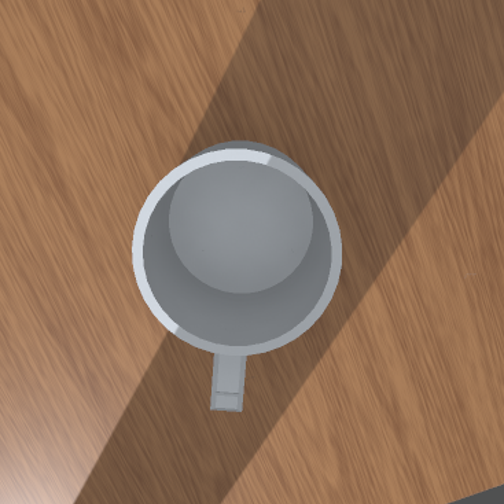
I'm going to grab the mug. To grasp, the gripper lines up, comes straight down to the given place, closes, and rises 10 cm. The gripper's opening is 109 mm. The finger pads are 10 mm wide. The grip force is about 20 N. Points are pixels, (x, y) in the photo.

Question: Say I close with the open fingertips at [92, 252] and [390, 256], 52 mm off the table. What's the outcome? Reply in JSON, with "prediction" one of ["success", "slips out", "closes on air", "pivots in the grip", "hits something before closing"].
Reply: {"prediction": "success"}
